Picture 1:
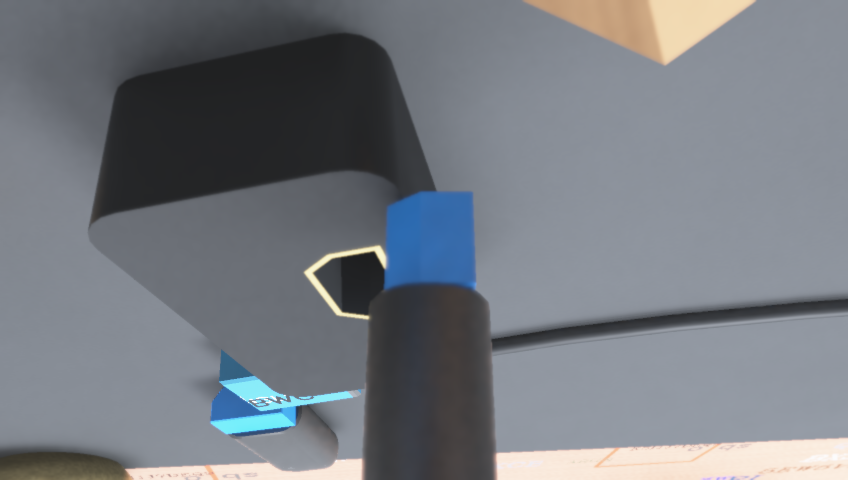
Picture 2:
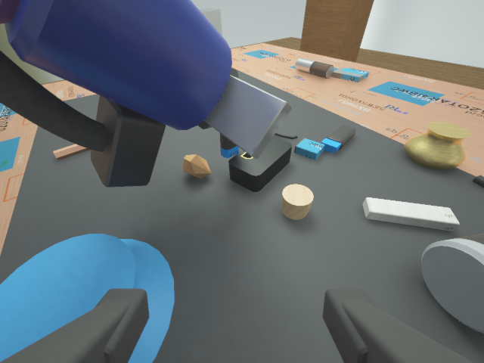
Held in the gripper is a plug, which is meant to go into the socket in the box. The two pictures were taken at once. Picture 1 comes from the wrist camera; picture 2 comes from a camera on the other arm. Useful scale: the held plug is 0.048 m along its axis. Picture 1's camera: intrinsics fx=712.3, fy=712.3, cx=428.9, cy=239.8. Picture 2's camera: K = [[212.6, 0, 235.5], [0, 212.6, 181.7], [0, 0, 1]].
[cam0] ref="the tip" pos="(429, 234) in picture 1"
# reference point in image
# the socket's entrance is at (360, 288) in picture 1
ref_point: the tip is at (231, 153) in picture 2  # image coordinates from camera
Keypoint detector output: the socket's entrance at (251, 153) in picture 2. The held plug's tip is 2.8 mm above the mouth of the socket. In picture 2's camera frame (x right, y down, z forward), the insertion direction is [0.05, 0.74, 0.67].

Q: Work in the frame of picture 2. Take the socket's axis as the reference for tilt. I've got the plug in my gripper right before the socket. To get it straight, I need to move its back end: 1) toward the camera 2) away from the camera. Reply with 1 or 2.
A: 2

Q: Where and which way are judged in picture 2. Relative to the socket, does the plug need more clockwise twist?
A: No.

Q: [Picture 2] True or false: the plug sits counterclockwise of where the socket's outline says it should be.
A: False.

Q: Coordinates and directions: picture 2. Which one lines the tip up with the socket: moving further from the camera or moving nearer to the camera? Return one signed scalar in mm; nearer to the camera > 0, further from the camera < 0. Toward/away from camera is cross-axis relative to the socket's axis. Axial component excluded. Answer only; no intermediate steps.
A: -3.5

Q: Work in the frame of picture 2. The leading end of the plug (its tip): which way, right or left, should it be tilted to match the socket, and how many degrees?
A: Right, 4°

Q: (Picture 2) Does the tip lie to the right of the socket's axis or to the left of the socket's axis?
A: Left
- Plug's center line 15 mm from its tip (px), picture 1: (429, 384)
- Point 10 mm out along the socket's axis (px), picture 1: (362, 368)
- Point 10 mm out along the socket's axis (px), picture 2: (251, 143)
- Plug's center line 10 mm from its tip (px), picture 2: (231, 143)
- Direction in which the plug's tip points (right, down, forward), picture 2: [-0.02, 0.70, 0.71]
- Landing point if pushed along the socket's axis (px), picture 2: (231, 156)
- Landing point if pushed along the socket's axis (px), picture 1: (427, 210)
